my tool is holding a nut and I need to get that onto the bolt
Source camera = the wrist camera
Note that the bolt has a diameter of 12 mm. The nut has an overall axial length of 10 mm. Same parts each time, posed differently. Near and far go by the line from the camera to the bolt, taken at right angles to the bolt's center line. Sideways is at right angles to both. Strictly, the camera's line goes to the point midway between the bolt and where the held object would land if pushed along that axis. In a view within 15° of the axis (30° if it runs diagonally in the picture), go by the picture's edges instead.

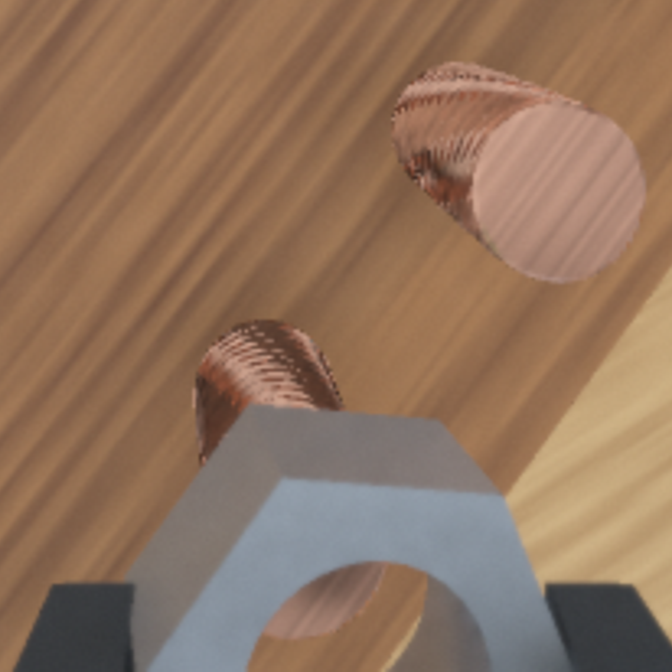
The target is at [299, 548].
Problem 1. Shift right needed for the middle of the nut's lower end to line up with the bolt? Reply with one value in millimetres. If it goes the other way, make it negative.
-0.7

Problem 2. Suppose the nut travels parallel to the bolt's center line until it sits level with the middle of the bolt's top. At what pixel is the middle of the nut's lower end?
[304, 519]

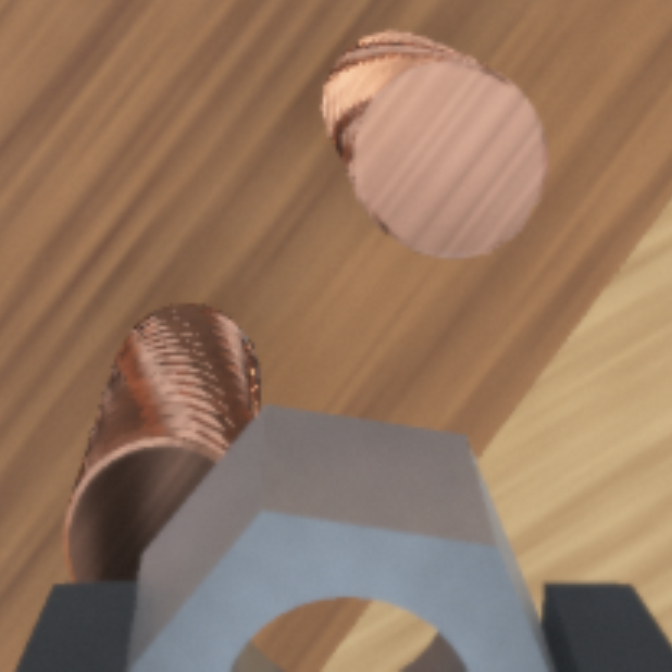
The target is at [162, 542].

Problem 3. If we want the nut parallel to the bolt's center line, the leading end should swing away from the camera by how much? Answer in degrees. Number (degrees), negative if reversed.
+8

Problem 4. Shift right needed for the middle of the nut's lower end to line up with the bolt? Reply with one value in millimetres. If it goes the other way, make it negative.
-10.1

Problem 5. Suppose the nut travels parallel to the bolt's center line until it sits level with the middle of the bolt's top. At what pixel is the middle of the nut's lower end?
[337, 562]

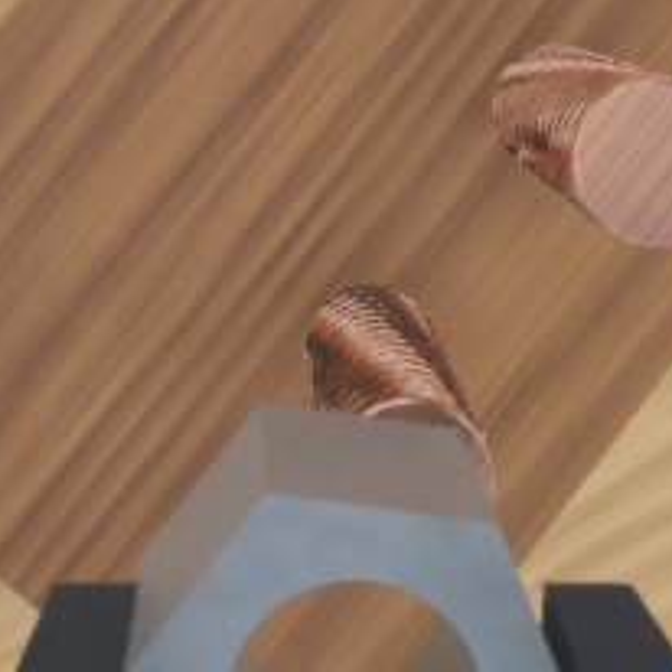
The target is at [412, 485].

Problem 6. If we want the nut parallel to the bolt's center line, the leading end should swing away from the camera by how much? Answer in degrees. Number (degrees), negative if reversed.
+3

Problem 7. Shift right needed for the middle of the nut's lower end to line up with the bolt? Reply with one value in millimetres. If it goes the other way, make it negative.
+5.9

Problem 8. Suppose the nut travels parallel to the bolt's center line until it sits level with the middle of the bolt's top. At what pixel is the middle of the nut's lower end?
[318, 470]

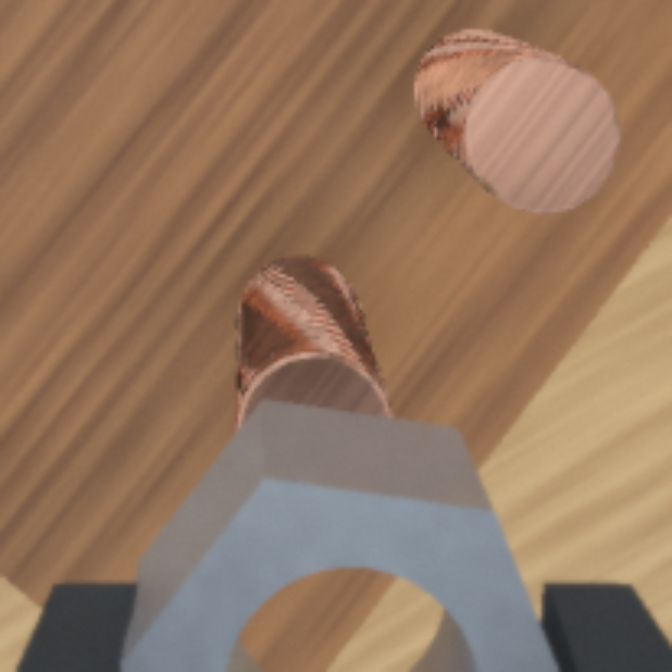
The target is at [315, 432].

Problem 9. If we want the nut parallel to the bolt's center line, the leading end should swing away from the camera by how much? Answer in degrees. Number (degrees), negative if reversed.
0

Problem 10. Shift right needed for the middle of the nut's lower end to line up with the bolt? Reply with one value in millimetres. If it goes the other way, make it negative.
0.0

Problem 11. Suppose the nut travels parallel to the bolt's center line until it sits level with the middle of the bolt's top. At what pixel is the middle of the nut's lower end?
[315, 432]

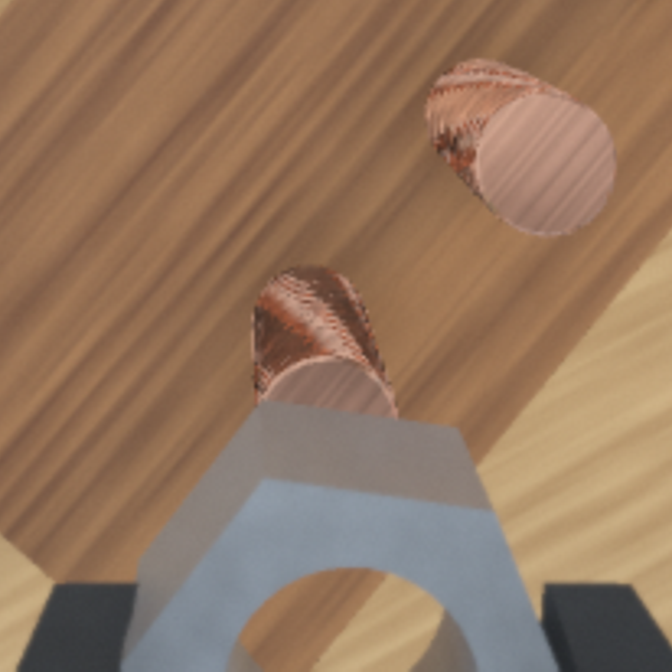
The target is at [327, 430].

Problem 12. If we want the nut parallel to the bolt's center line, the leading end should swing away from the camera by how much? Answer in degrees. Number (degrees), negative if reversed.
0

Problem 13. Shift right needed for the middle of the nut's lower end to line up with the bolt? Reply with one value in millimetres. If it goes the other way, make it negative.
+1.0

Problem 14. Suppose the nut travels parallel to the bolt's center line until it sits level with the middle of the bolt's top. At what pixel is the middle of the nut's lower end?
[309, 392]

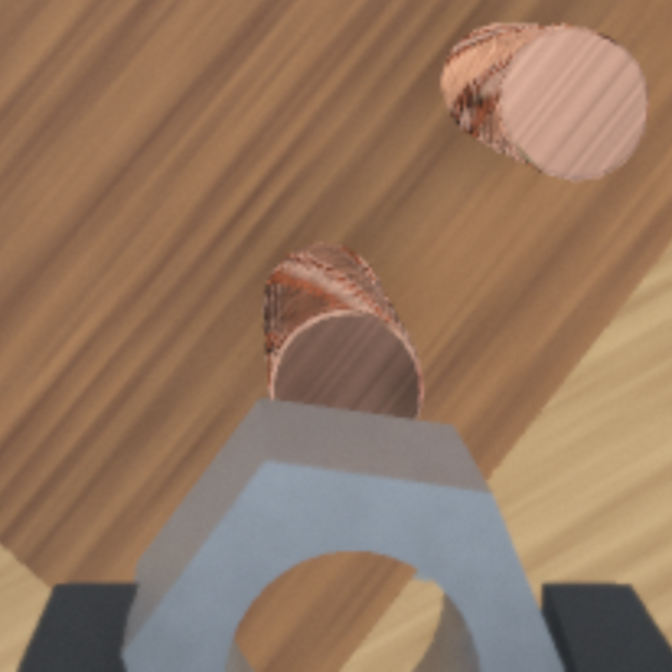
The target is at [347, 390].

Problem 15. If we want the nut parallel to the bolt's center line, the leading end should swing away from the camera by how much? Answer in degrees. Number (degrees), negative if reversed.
0

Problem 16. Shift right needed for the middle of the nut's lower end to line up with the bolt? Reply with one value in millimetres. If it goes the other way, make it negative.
+3.4

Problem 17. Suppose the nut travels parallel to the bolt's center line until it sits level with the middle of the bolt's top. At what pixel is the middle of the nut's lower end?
[312, 449]

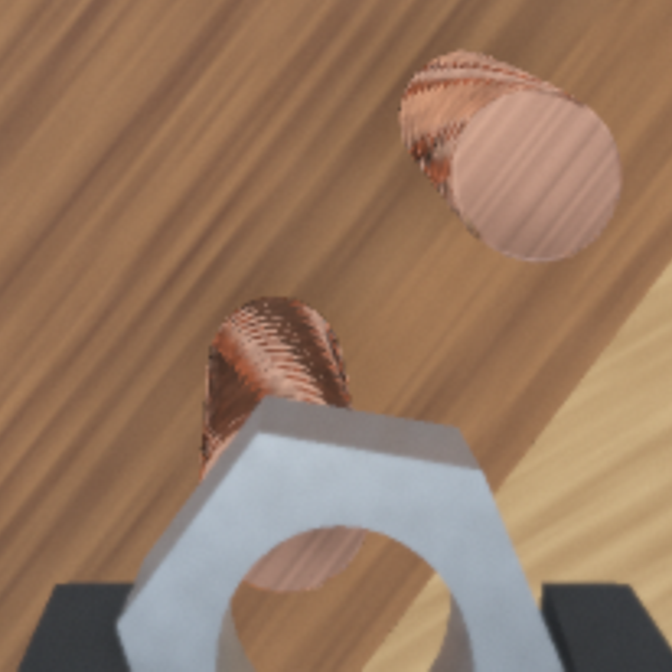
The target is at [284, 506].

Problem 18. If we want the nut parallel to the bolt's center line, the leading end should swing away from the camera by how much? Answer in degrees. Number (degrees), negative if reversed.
-11

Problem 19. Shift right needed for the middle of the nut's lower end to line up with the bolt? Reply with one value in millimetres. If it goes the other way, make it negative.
-2.8

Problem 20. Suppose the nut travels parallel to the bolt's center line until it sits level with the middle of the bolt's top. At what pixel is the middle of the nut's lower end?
[325, 492]

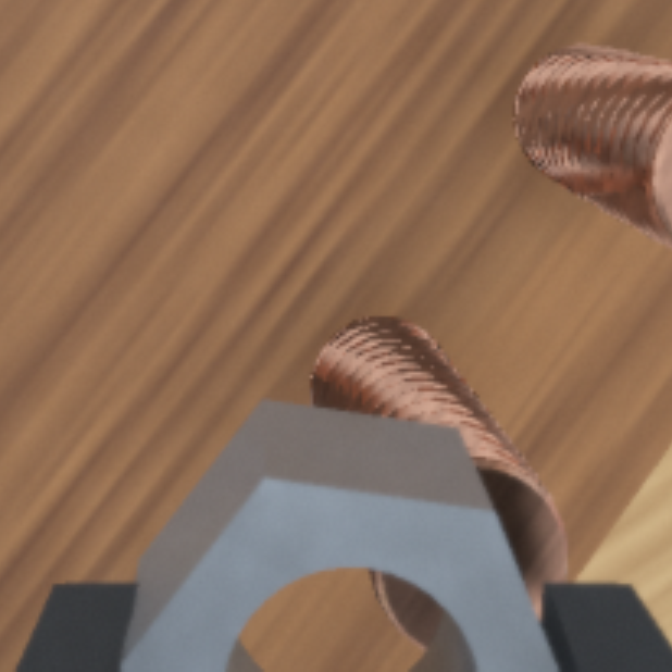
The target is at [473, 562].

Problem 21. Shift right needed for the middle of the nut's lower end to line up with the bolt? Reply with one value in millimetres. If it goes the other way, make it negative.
+7.7

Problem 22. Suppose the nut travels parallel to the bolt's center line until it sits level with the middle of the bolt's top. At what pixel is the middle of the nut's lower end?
[331, 569]
